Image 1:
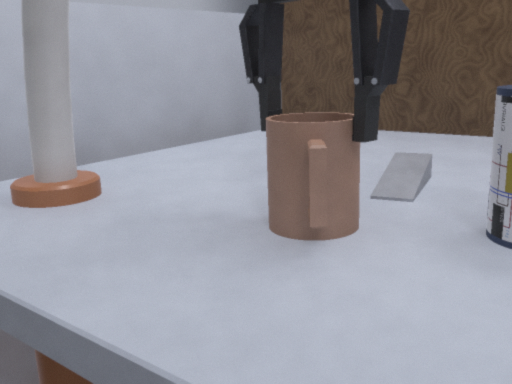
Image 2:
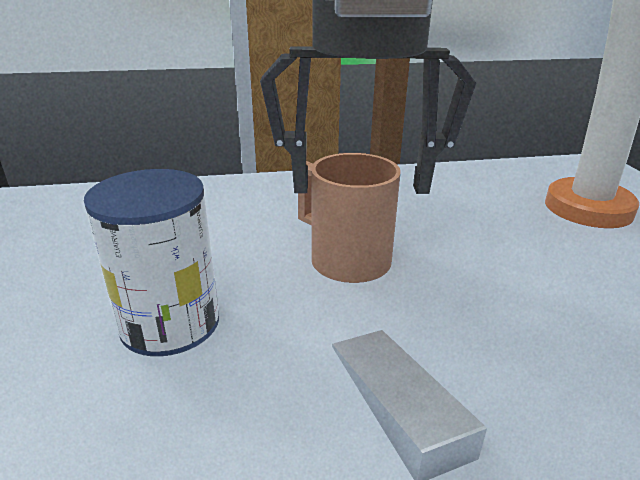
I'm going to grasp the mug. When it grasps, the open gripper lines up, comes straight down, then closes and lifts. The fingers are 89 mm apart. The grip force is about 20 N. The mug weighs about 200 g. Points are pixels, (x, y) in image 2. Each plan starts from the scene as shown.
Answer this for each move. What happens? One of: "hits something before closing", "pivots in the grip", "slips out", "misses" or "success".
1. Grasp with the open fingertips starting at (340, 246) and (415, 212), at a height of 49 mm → slips out
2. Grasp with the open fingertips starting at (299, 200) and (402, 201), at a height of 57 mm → success
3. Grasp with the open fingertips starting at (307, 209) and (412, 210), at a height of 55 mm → success
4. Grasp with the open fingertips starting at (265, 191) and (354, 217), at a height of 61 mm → hits something before closing
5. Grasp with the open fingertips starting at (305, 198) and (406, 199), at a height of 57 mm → success
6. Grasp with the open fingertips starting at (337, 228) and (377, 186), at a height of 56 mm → success
